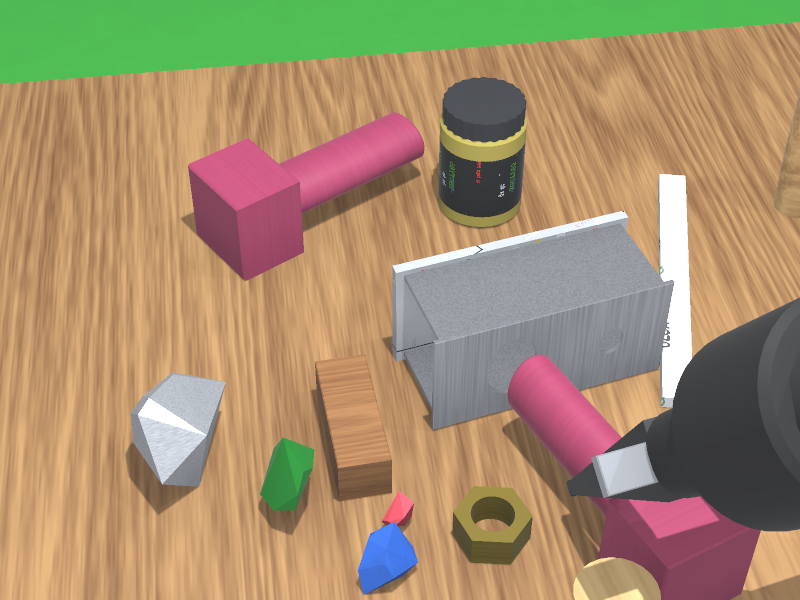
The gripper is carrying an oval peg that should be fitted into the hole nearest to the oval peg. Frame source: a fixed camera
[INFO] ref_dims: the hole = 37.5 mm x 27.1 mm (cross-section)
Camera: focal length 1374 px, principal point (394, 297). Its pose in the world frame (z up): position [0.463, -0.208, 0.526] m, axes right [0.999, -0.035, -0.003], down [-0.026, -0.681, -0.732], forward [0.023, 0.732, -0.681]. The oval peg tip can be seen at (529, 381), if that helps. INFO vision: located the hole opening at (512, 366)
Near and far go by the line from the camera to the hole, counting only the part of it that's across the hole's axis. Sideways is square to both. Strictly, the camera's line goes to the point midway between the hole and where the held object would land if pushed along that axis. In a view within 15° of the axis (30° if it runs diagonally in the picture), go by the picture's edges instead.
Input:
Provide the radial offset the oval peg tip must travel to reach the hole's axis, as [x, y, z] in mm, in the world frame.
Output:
[-3.9, -1.2, 0.4]
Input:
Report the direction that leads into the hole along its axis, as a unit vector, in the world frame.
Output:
[-0.30, 0.95, 0.00]
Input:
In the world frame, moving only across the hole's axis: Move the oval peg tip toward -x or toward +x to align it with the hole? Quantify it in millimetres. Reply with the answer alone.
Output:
-x, 3.9 mm
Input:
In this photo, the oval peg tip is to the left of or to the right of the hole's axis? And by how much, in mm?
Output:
right, 3.6 mm
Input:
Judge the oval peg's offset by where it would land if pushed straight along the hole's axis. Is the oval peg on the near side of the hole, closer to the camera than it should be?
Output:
No
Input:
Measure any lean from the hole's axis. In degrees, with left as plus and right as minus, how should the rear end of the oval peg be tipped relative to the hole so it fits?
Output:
+9°
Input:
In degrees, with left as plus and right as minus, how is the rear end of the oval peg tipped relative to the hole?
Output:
-9°
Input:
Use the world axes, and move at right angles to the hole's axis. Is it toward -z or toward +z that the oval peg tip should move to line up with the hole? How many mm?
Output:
+z, 0.4 mm
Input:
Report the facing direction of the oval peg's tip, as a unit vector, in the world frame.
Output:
[-0.46, 0.89, 0.00]
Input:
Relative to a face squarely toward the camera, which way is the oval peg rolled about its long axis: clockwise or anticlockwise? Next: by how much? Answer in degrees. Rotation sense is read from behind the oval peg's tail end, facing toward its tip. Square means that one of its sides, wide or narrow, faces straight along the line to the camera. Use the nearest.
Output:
clockwise, 32°
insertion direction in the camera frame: [-0.34, -0.64, 0.69]
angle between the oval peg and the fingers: 55°
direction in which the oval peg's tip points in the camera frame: [-0.49, -0.59, 0.64]
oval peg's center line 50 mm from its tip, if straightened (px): (572, 454)
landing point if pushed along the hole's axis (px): (519, 365)
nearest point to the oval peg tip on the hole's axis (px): (521, 383)
